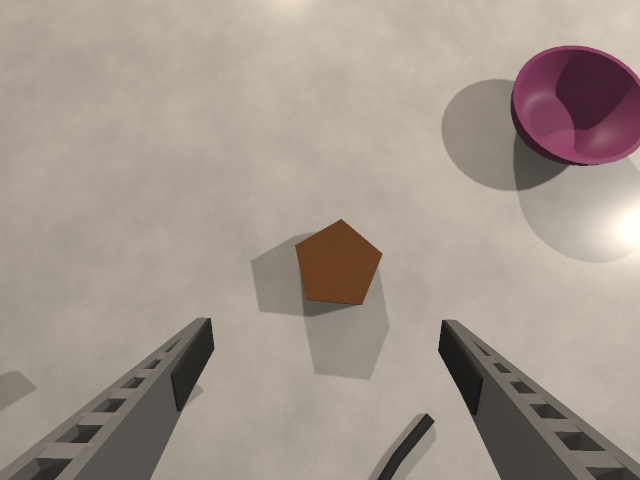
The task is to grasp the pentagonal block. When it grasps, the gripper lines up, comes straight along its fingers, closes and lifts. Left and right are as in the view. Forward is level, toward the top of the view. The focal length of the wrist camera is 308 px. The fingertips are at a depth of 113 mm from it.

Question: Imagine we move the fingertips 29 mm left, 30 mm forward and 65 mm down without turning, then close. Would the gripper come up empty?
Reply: Yes.
